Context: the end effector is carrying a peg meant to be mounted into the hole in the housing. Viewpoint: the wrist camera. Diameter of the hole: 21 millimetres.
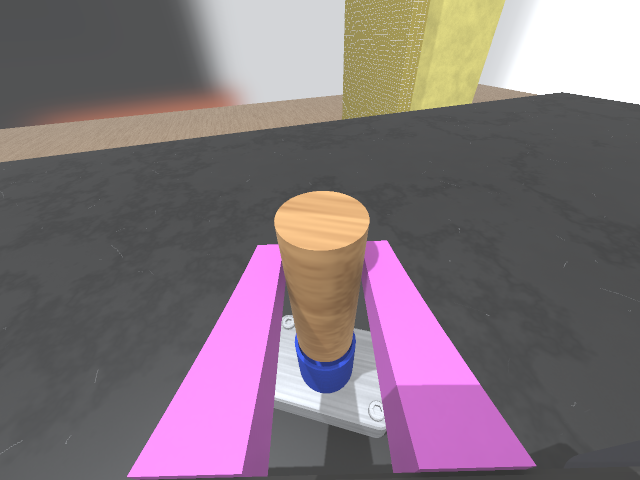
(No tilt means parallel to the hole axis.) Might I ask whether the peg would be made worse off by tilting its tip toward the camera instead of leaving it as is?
No
